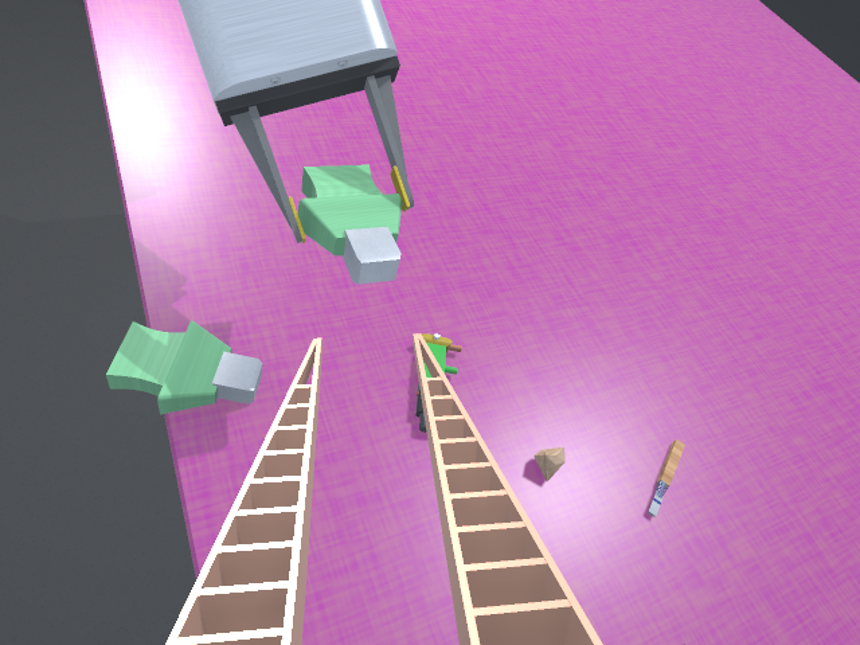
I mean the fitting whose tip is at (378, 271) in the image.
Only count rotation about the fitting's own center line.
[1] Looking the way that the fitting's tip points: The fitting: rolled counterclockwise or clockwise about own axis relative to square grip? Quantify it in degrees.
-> 16° counterclockwise
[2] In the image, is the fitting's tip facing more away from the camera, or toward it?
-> Toward
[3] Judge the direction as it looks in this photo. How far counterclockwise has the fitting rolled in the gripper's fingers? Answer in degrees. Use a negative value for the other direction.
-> -16
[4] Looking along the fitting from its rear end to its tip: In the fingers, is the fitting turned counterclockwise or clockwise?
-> Counterclockwise
